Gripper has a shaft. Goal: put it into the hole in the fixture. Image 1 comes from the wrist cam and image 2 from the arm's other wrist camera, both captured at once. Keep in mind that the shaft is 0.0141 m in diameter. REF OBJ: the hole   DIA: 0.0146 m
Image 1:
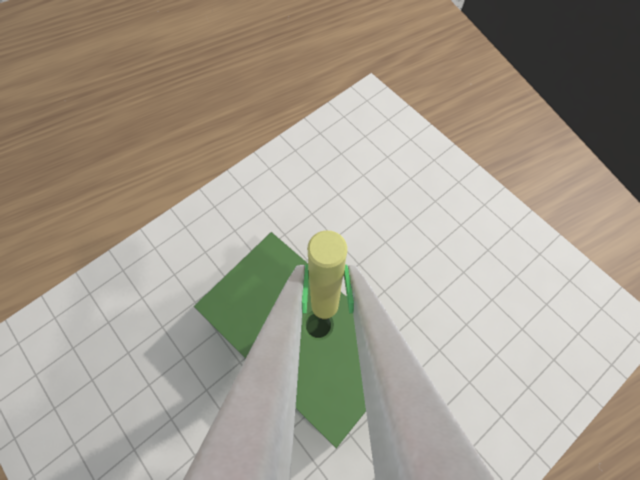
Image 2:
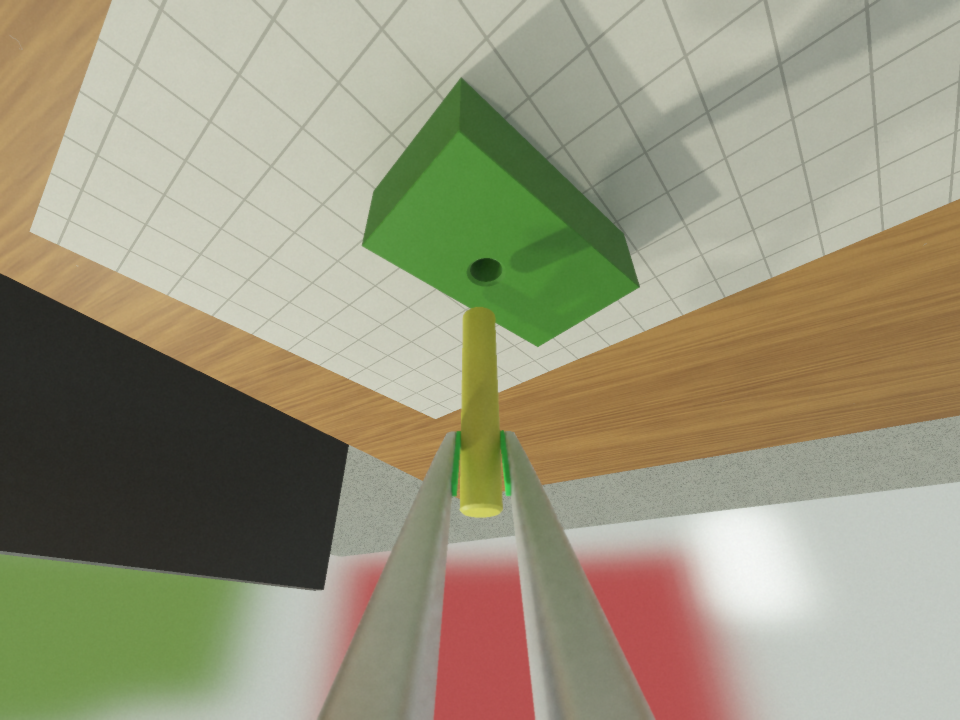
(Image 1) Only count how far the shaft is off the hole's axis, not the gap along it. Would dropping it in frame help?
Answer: Yes
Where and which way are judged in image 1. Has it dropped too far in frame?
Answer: No
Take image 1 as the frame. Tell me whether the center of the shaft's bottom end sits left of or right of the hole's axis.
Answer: right
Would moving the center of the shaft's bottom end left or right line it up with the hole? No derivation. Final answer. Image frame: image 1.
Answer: left
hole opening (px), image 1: (318, 324)
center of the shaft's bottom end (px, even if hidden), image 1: (324, 305)
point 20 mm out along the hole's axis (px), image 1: (318, 317)
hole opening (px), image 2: (486, 272)
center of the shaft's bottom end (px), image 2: (478, 316)
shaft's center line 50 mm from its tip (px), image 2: (480, 420)
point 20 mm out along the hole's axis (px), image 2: (487, 306)
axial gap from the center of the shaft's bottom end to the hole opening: 20.3 mm
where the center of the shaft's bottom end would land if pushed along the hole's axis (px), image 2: (478, 282)
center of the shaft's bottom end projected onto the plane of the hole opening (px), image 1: (324, 314)
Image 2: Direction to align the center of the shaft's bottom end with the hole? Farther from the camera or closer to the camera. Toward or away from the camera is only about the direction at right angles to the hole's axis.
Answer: closer
